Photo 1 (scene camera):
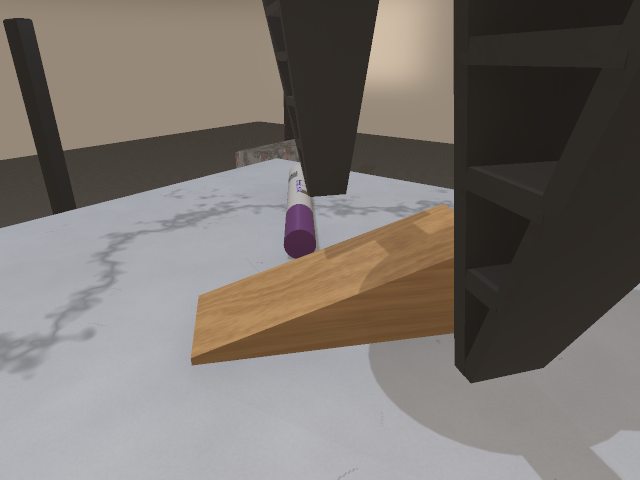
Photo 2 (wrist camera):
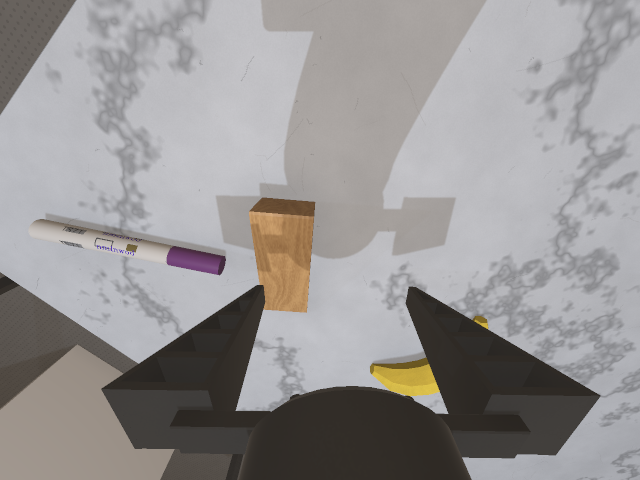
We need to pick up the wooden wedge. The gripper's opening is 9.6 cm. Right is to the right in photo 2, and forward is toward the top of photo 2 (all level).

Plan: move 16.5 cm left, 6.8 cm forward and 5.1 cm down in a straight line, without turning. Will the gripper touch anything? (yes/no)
yes
